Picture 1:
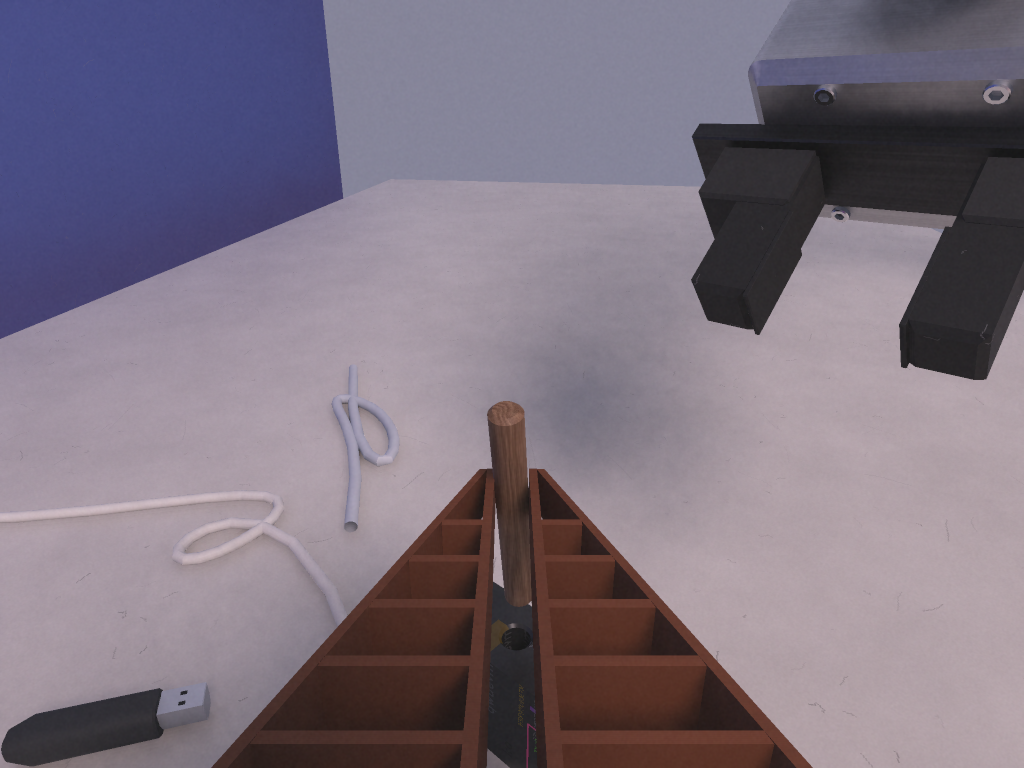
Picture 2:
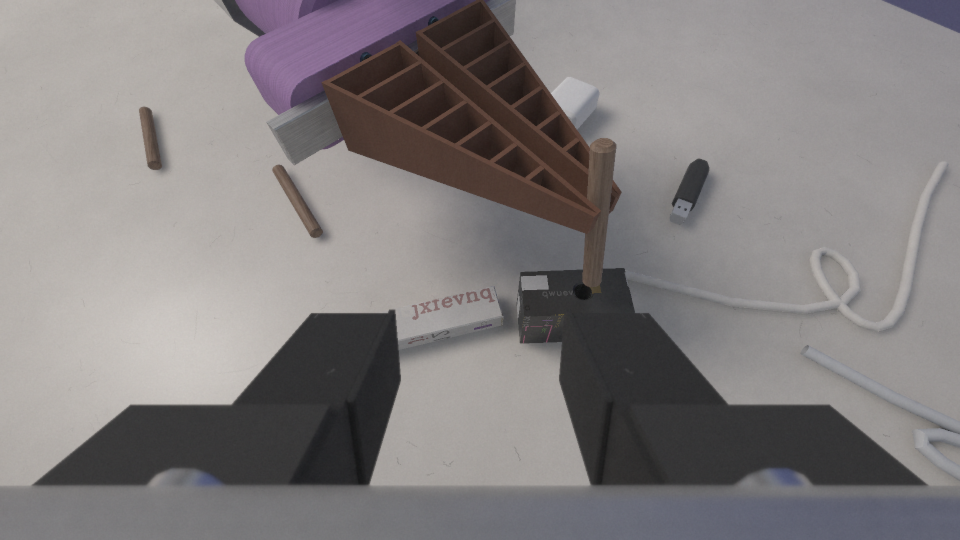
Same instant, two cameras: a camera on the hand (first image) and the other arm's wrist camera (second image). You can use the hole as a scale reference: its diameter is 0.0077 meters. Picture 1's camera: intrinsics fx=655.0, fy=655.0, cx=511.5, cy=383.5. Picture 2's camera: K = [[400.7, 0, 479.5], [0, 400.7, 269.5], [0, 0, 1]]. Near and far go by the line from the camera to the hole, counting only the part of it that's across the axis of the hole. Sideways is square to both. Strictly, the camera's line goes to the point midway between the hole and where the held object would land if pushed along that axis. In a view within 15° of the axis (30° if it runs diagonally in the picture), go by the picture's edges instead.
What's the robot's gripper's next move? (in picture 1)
Tilt the gripped cylinder's rear end 3° right and 14° to the far side, pivoting on its tip. Move the gripped cylinder 1 mm left and 2 mm to the near side. Then guide it straight in.
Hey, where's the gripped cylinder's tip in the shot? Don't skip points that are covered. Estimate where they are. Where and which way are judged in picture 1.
(519, 596)
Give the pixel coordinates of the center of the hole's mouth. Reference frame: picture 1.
(516, 636)
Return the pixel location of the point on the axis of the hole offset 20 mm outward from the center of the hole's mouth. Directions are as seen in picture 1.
(516, 576)
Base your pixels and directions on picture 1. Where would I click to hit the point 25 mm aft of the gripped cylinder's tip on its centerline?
(514, 534)
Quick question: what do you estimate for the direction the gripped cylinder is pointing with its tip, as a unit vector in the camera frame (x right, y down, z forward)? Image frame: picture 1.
[0.05, 0.78, 0.62]
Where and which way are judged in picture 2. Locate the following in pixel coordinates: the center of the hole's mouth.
(583, 291)
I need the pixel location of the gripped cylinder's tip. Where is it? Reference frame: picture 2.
(591, 281)
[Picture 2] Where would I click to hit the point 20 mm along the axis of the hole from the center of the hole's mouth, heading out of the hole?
(593, 267)
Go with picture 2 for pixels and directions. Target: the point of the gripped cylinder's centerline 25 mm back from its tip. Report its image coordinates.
(595, 237)
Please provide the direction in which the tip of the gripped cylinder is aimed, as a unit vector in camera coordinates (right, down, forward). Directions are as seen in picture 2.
[0.15, 0.66, 0.74]
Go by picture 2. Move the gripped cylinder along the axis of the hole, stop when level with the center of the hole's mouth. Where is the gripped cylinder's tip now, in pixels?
(585, 294)
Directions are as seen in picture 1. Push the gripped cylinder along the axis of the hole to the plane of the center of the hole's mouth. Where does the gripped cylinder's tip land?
(519, 631)
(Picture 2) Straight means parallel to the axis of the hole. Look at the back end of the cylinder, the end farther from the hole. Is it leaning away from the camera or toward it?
Away
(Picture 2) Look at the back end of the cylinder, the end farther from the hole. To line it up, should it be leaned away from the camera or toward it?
Toward it
